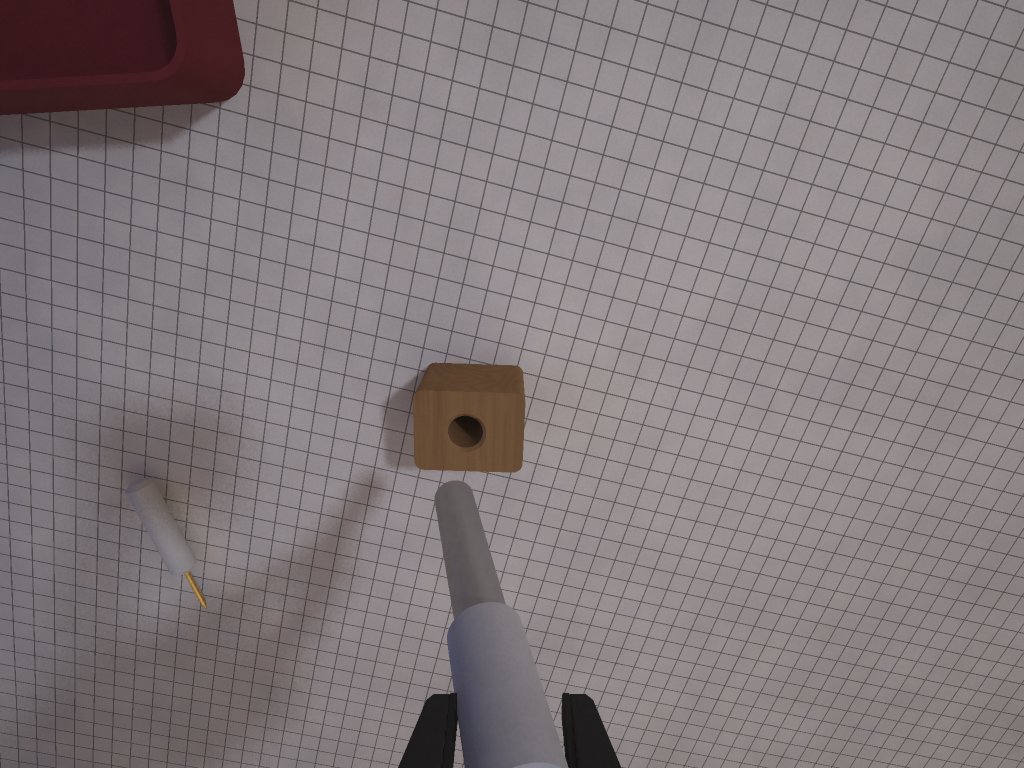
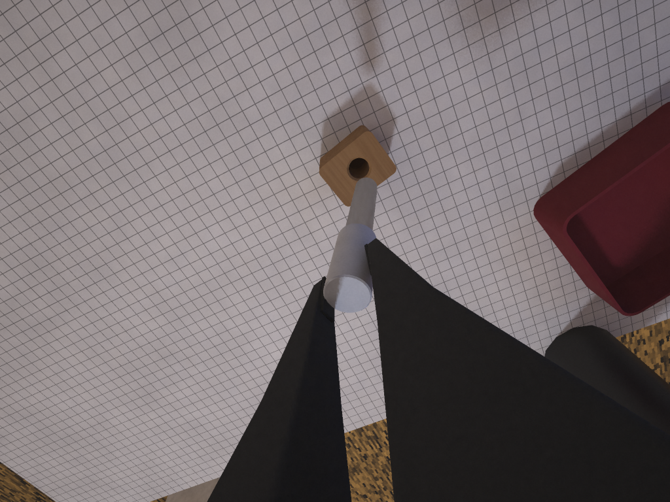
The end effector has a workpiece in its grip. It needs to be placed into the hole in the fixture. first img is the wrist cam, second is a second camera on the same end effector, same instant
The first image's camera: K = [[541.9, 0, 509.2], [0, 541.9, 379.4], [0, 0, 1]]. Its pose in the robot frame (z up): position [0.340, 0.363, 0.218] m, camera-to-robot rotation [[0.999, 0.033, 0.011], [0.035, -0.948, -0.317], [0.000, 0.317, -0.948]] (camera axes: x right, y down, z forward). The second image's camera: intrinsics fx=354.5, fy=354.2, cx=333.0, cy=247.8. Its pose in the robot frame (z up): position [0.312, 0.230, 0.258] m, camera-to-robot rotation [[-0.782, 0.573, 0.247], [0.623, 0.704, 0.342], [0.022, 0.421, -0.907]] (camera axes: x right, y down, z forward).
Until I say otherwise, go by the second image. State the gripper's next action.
Swing the workpiece's back end 10° right and 8° up in the image, pivoting on its leading end. Then slide it straight in.
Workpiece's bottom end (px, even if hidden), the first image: [453, 494]
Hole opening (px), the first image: [465, 433]
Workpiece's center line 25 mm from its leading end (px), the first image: [465, 545]
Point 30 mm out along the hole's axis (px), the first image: [457, 472]
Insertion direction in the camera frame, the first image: [0.00, -0.32, 0.95]
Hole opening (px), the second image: [359, 168]
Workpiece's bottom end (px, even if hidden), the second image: [366, 186]
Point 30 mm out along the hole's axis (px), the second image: [363, 180]
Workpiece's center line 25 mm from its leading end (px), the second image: [362, 207]
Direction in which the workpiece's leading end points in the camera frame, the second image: [0.15, -0.53, 0.83]
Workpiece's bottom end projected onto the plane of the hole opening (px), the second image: [359, 168]
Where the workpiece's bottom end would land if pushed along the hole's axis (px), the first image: [464, 433]

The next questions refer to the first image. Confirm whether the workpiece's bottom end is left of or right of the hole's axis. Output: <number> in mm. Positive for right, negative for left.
-0.1

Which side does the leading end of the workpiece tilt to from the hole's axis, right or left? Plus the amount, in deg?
12° left
